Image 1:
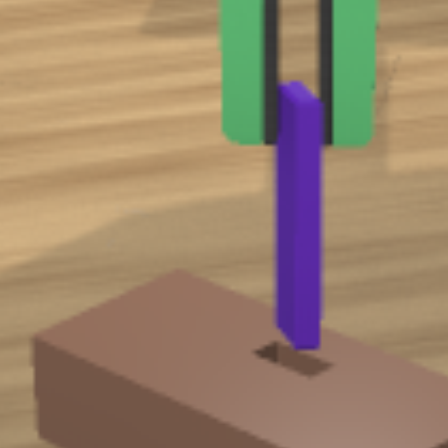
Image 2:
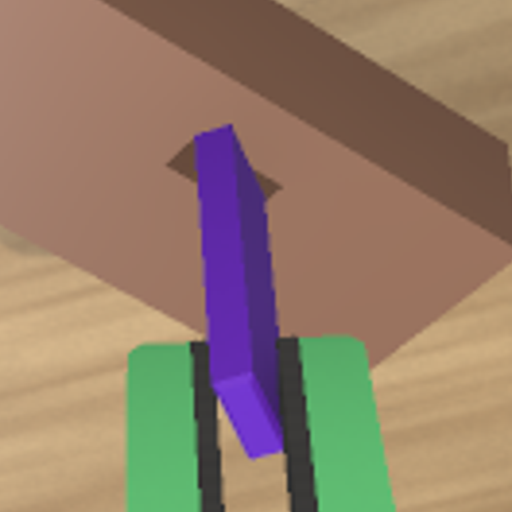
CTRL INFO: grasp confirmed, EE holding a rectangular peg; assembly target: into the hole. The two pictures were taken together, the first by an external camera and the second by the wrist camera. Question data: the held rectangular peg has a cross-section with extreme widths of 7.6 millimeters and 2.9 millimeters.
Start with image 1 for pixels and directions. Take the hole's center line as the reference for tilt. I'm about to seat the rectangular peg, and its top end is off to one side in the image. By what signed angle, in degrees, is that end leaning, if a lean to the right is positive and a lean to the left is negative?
2°
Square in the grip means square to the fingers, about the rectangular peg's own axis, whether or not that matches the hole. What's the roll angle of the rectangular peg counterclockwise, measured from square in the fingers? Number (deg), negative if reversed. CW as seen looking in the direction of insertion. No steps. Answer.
+19
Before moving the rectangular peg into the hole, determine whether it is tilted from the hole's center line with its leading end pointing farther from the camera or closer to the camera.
Closer
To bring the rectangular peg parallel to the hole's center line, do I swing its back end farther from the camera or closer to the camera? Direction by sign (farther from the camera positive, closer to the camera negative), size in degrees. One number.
-6
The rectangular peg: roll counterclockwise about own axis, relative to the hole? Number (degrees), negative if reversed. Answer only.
-31
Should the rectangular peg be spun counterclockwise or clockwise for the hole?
Counterclockwise
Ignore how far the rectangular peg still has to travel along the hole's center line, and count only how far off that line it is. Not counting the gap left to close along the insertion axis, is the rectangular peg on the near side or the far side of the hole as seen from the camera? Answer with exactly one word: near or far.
far
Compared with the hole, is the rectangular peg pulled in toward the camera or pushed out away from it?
Pushed out
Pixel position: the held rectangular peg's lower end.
[297, 339]
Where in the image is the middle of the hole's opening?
[292, 359]
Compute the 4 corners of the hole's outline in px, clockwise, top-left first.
[251, 353], [276, 341], [334, 365], [310, 377]
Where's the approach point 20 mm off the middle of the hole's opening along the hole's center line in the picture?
[286, 189]
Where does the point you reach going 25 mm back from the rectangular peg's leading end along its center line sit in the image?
[299, 118]
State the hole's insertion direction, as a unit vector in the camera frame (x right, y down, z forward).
[0.08, 0.96, 0.28]
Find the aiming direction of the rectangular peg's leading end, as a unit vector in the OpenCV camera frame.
[0.02, 0.98, 0.20]
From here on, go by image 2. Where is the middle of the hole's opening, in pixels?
[223, 175]
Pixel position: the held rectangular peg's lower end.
[229, 163]
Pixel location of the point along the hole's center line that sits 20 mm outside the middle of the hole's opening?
[228, 370]
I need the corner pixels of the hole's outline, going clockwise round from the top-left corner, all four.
[164, 165], [196, 135], [283, 186], [250, 214]
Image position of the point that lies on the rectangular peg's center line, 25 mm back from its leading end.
[249, 388]
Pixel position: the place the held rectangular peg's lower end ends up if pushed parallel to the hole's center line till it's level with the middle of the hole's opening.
[229, 152]
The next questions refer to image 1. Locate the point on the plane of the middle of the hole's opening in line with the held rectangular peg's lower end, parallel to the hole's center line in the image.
[298, 349]
